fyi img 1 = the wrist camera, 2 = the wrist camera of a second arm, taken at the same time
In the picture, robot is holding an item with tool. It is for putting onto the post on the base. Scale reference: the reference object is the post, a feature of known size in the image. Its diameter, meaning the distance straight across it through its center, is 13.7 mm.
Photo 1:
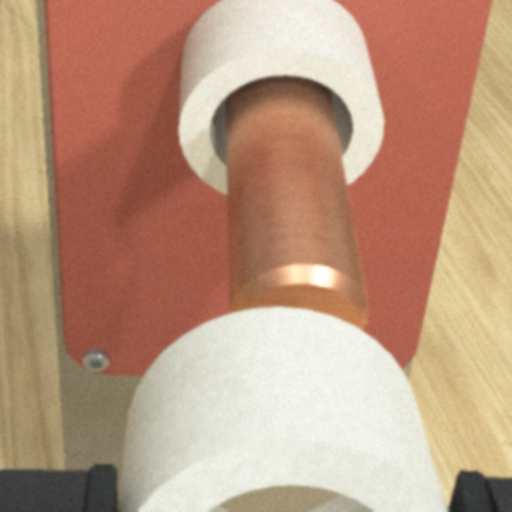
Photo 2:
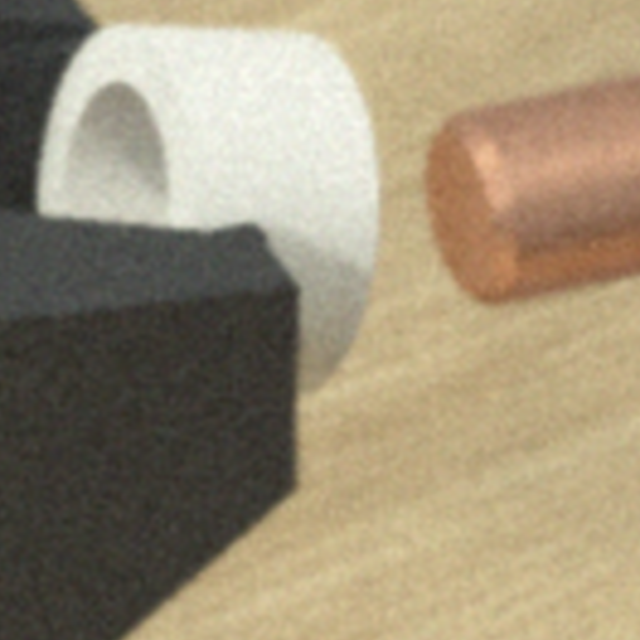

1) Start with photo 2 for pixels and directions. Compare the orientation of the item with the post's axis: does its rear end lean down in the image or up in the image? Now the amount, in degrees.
up, 12°

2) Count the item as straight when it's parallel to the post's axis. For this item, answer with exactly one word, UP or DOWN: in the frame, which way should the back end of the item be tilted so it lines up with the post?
DOWN

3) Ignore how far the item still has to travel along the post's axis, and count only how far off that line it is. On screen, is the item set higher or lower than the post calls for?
higher

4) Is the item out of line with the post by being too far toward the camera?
No

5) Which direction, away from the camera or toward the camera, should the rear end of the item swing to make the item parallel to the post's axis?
away

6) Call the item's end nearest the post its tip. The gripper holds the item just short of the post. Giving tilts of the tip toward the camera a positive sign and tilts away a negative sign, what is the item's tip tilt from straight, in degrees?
-9°
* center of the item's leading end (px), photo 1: (272, 432)
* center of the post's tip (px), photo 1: (300, 323)
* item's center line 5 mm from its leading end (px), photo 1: (277, 483)
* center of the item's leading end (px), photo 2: (294, 217)
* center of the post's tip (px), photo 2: (459, 213)
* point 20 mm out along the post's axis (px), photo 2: (187, 273)
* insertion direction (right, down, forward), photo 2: [0.94, -0.22, 0.26]
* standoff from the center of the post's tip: 0.0108 m
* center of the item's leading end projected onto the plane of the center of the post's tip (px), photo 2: (439, 186)
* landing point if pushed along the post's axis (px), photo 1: (265, 321)
